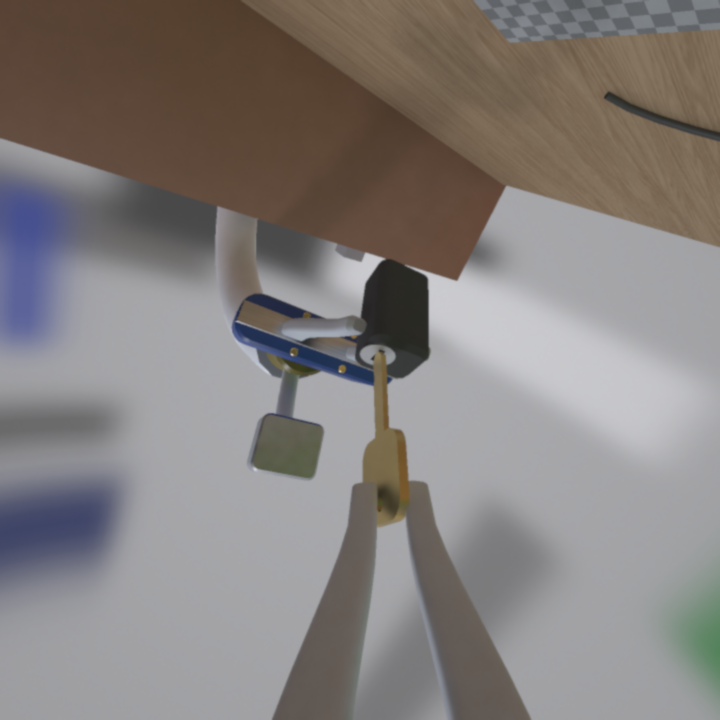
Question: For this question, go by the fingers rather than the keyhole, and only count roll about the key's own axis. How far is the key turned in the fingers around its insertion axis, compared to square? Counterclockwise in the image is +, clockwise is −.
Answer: -27°

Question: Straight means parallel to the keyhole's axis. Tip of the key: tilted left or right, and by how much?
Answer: Left by 6°

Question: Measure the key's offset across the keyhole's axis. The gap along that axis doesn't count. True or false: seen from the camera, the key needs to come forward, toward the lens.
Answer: False

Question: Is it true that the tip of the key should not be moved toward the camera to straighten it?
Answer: Yes
